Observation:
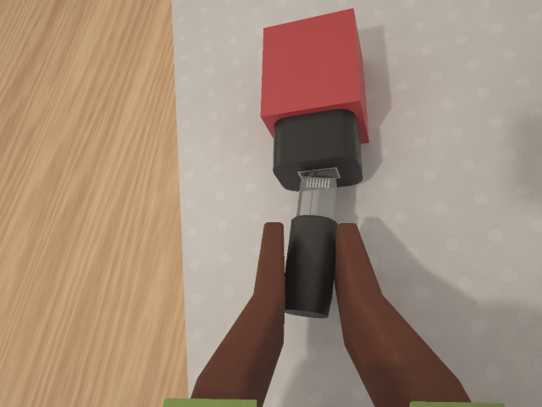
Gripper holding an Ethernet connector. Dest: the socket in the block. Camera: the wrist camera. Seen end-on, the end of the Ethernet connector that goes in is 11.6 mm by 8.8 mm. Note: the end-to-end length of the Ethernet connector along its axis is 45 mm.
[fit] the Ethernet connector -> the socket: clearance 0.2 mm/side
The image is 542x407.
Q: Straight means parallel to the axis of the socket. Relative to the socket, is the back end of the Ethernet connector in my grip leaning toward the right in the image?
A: No

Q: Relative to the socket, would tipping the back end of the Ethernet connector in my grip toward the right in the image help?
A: Yes

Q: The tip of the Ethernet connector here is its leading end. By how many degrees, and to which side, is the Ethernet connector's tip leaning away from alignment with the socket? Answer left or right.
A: 7 degrees, right

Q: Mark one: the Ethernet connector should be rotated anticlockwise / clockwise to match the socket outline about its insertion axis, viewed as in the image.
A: anticlockwise

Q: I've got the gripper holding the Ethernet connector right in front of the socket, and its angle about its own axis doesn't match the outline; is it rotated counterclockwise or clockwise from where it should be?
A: It's rotated 7° clockwise from where it should be.

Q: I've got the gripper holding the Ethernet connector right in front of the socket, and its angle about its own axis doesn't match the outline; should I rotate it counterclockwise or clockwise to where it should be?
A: Rotate it 7° counterclockwise.
